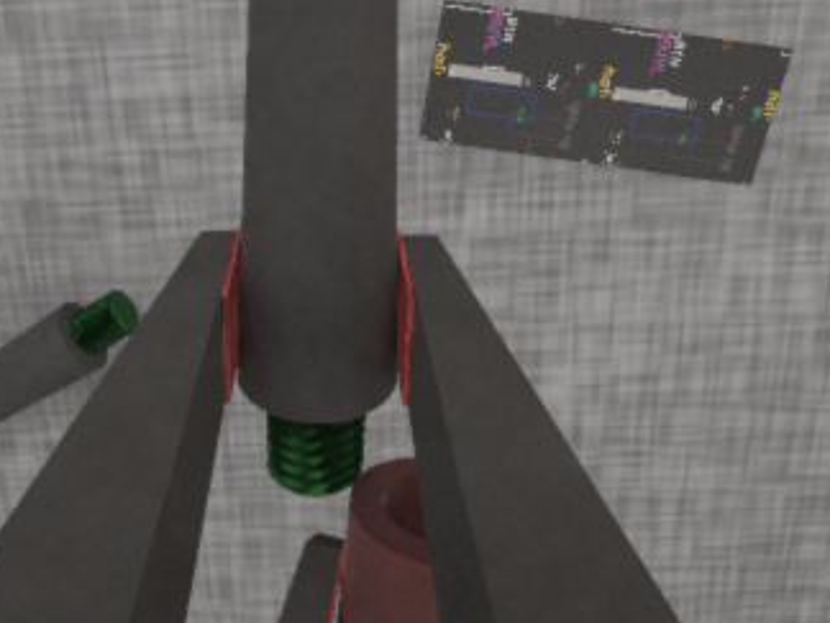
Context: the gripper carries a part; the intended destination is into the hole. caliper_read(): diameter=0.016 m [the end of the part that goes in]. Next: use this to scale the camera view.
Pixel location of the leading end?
(315, 463)

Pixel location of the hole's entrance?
(437, 507)

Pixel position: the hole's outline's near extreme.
(438, 542)

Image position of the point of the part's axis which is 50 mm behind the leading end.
(320, 174)

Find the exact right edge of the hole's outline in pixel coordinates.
(492, 516)

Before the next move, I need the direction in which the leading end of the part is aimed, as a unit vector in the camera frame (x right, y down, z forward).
[-0.01, 0.94, 0.33]

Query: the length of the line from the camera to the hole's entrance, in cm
13.8 cm

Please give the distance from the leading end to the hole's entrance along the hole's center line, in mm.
3.1 mm

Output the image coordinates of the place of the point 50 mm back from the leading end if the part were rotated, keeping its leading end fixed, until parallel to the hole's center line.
(343, 161)

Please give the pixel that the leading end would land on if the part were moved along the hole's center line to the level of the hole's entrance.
(313, 481)

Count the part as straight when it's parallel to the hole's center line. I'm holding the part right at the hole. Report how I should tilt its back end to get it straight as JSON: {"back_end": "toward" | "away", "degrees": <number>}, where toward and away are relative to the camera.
{"back_end": "away", "degrees": 9}

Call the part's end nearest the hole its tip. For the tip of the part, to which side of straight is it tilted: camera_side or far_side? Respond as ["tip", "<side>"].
["tip", "far_side"]

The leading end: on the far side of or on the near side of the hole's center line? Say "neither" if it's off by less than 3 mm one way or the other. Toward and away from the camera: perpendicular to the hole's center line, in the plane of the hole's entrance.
neither

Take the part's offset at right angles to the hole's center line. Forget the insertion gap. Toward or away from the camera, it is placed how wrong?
Too far away from the camera

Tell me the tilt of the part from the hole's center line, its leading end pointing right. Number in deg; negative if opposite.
3

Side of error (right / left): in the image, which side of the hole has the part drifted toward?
Left

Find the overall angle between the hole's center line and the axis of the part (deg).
9°
